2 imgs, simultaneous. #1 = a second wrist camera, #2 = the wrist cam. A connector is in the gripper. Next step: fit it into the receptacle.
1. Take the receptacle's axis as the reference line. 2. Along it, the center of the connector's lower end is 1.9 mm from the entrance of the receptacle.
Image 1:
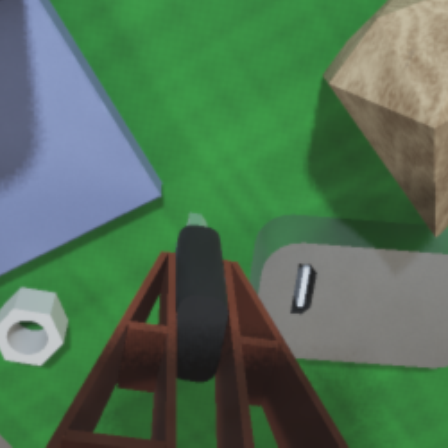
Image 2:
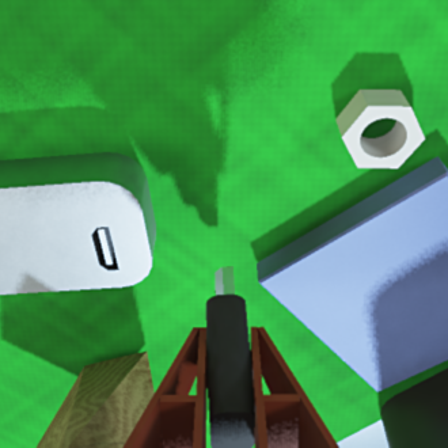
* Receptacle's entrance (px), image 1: [304, 289]
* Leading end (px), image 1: [194, 241]
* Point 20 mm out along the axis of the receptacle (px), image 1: [323, 352]
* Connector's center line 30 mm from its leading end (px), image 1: [197, 318]
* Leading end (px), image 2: [224, 284]
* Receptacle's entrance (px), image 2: [104, 249]
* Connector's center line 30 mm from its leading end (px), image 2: [230, 403]
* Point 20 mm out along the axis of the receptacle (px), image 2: [88, 314]
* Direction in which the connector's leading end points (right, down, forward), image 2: [-0.03, -0.60, 0.80]
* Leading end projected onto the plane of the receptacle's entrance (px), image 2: [224, 278]
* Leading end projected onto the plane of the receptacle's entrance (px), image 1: [193, 236]

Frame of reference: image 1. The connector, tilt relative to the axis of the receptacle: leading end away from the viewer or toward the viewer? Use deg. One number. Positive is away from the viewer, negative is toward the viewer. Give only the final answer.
7

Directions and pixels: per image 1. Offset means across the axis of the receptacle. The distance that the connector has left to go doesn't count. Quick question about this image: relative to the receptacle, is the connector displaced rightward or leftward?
It's displaced leftward.

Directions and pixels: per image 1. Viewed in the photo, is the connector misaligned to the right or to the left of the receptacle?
Left

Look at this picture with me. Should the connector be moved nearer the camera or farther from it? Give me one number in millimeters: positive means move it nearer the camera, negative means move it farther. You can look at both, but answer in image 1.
-19.8 mm

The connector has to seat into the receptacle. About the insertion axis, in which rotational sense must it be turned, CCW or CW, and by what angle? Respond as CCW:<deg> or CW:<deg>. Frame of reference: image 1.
CCW:4

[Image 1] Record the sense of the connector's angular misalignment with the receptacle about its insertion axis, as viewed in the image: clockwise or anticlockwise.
clockwise

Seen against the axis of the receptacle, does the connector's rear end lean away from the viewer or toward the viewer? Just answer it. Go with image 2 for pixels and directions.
Away

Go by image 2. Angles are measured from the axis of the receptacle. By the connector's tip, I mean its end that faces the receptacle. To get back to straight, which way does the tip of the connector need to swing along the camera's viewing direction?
Away from the camera
